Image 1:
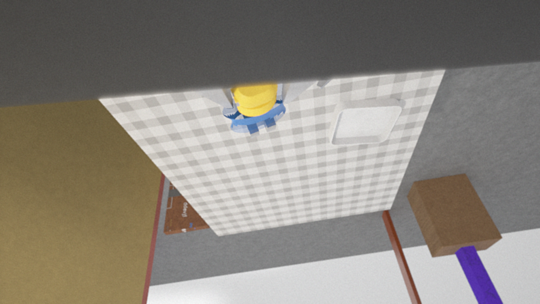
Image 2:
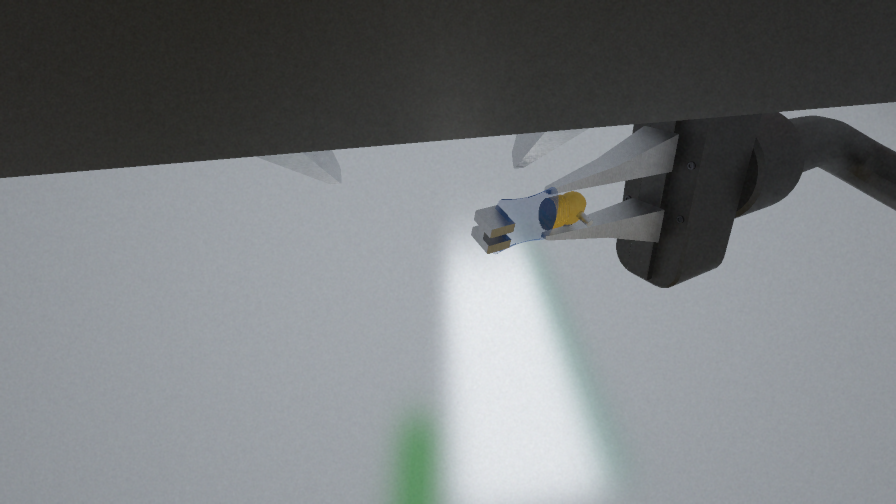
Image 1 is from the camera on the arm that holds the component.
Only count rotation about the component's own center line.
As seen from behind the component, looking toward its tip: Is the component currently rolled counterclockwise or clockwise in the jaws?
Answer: Counterclockwise
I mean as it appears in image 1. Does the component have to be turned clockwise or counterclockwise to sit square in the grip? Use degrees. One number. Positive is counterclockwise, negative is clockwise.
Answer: -16.1
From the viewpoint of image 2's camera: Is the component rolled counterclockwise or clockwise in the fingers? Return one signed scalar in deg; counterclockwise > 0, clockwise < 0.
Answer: -16.1
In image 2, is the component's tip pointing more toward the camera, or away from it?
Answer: Toward
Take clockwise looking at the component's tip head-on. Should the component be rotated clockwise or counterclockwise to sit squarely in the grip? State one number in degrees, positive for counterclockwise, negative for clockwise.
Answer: +16.1
